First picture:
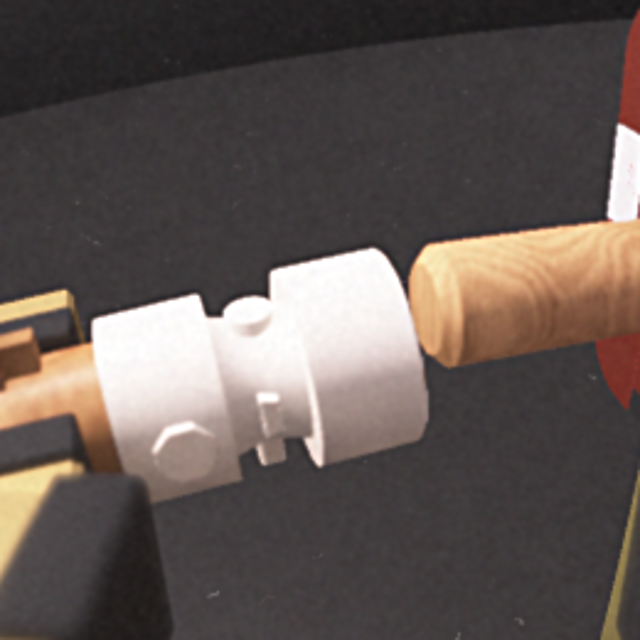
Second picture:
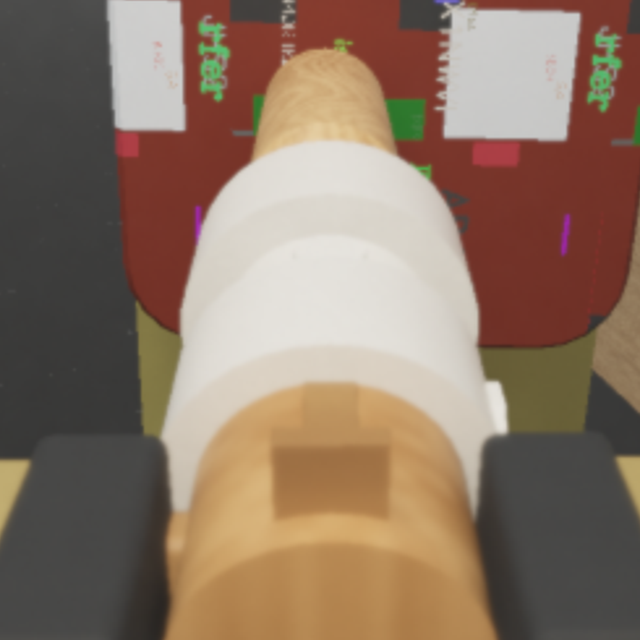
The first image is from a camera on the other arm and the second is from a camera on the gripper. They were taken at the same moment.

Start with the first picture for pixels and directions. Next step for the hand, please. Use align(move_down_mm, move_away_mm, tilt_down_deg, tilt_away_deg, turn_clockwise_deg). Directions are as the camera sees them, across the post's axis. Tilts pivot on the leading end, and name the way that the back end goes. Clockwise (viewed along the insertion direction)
align(-4.0, -1.9, -3, -2, 0)
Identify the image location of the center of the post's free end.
(425,308)
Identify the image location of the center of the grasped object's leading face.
(394,345)
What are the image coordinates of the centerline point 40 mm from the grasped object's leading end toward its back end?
(90,420)
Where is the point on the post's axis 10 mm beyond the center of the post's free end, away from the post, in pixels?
(350,321)
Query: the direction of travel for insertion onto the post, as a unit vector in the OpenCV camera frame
[0.94, -0.18, 0.29]
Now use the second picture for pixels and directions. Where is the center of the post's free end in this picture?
(325,208)
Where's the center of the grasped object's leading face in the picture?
(329,266)
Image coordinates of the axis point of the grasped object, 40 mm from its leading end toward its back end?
(330,531)
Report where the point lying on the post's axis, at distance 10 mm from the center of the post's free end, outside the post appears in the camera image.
(326,243)
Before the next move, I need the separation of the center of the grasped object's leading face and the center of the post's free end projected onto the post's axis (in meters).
0.004 m
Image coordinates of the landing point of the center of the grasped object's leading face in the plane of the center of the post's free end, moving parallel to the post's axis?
(329,250)
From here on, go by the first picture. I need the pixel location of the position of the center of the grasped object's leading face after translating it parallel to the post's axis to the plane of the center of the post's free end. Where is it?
(425,339)
